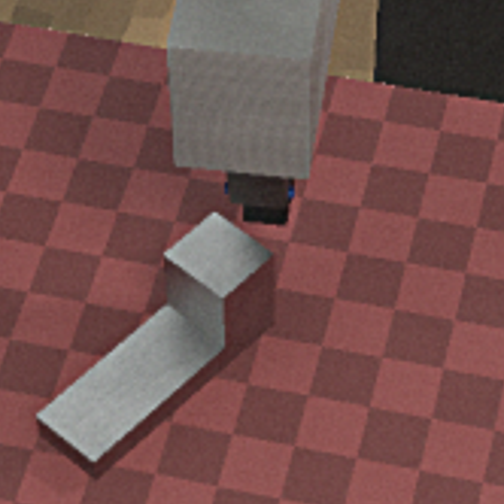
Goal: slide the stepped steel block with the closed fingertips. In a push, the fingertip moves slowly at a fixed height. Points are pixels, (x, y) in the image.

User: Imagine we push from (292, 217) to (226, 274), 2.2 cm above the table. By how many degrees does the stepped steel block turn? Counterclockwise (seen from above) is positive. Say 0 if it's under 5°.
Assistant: 0
